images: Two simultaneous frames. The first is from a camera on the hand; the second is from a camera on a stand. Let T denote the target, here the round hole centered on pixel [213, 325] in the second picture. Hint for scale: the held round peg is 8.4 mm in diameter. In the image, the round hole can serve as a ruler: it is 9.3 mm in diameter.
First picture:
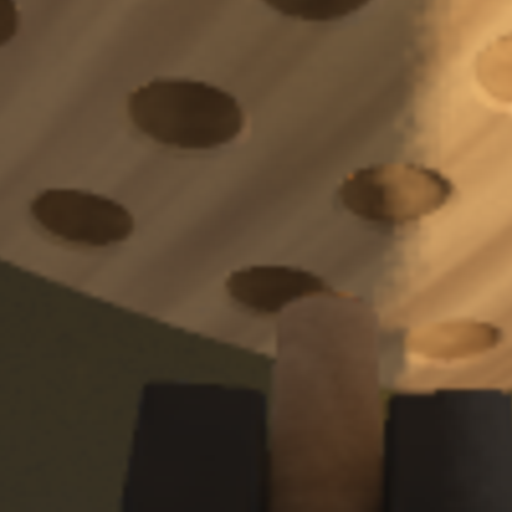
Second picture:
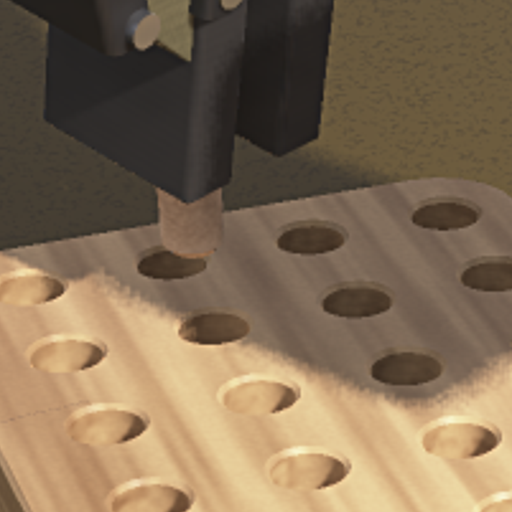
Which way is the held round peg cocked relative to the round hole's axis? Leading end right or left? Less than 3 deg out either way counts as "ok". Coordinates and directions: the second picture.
ok
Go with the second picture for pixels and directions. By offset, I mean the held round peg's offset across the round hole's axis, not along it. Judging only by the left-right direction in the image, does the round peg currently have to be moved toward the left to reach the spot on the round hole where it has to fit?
No
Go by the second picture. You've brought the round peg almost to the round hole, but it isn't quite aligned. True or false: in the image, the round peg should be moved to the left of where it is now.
False
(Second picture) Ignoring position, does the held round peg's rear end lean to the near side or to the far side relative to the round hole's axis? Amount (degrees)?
0 deg
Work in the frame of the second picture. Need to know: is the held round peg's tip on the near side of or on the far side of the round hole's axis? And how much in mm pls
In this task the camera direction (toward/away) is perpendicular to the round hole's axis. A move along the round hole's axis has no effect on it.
9.2 mm to the far side
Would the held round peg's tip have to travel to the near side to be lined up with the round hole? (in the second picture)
yes
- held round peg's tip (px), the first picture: x=328, y=307
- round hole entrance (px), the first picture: x=394, y=199
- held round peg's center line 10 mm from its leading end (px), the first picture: x=326, y=402
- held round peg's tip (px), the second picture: x=193, y=248
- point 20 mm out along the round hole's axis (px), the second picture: x=203, y=188
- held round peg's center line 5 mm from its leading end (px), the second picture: x=191, y=214
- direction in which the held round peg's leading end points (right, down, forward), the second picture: [-0.02, 0.83, 0.55]
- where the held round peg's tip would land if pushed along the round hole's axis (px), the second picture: x=197, y=293
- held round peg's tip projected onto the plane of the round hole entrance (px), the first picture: x=330, y=245
